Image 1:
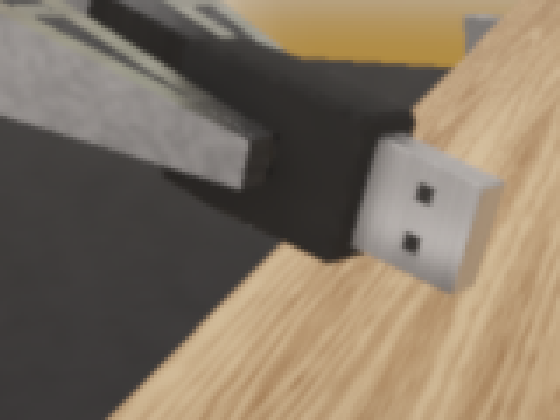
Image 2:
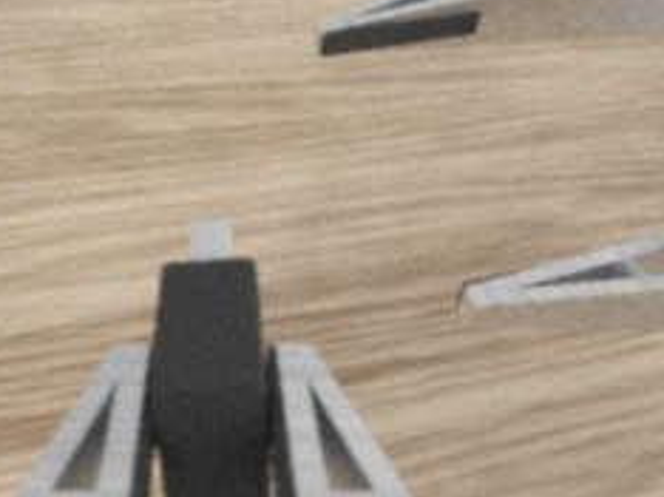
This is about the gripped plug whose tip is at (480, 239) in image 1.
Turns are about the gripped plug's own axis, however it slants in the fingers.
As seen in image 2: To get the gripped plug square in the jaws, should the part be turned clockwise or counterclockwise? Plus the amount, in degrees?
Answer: clockwise, 4.3 degrees

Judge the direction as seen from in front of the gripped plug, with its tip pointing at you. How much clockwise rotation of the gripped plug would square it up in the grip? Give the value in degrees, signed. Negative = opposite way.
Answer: -4.3
